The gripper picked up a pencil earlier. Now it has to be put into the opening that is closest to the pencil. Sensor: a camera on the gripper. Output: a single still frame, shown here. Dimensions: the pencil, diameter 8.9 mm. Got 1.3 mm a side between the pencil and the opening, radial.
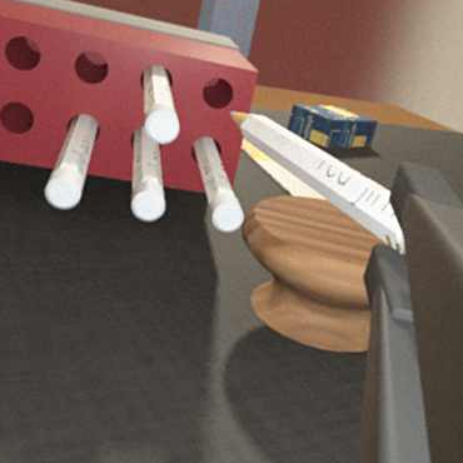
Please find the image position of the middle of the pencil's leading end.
[231, 113]
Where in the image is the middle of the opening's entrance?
[218, 93]
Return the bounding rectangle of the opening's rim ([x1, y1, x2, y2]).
[202, 77, 233, 108]
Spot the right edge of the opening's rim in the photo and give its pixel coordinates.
[233, 92]
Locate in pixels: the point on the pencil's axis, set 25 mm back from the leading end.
[261, 132]
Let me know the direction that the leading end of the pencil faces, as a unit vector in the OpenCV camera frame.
[-0.41, -0.37, 0.83]
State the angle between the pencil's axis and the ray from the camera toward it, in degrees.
23.4
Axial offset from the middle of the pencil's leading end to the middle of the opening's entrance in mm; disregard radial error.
Unclear when looking along the axis: about 19 to 45 mm. A side view would help.
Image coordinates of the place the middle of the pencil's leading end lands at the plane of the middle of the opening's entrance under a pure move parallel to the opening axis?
[218, 90]
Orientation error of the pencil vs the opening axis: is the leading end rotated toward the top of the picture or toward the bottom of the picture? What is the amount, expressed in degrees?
0.7 deg up
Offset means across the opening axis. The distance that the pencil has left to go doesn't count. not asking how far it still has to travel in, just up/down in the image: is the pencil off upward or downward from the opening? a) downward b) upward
b
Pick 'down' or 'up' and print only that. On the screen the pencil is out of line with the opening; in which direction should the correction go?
down
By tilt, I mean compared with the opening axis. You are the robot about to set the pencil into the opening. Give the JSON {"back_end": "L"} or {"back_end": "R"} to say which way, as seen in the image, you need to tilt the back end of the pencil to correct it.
{"back_end": "L"}
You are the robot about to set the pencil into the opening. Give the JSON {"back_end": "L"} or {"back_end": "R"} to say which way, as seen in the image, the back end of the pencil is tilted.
{"back_end": "R"}
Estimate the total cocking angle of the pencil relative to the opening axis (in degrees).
12.4
